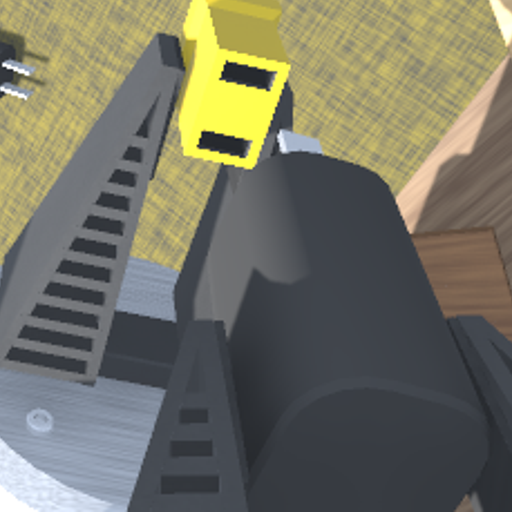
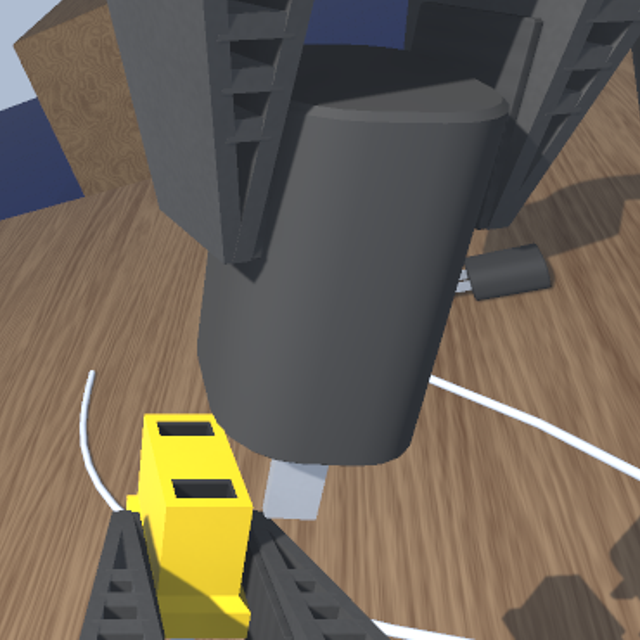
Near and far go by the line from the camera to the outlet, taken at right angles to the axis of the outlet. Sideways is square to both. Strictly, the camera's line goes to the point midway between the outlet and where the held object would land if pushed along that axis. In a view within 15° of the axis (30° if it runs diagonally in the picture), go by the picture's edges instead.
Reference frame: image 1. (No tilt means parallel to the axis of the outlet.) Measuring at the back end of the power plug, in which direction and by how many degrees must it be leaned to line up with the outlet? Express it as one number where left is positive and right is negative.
-2°
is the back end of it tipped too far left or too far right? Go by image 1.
left
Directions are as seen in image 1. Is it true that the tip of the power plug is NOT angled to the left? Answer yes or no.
yes
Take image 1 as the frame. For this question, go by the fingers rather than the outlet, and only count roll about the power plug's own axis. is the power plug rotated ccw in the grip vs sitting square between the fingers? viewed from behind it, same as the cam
no
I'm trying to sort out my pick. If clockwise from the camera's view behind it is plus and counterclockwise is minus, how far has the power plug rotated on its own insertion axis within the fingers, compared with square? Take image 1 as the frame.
19°
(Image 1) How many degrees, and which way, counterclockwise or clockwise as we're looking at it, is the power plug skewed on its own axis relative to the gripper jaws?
19 degrees clockwise
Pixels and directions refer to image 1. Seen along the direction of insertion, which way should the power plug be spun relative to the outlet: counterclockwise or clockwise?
It should be spun counterclockwise.
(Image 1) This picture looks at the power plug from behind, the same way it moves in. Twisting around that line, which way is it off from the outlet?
Clockwise.
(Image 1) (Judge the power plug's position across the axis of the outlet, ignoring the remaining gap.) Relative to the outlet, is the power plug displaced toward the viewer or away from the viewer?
Away from the viewer
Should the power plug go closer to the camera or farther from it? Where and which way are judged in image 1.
Closer
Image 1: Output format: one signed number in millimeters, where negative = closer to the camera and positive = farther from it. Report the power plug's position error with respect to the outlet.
11
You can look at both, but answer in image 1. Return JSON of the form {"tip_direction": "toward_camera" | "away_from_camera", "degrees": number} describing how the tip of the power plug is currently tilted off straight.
{"tip_direction": "toward_camera", "degrees": 2}
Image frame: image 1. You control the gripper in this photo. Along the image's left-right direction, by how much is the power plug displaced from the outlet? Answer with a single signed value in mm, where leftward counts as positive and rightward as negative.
-4 mm
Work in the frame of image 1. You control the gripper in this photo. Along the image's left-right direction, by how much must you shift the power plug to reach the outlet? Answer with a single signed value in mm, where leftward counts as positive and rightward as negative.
+4 mm
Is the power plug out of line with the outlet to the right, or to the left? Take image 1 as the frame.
right
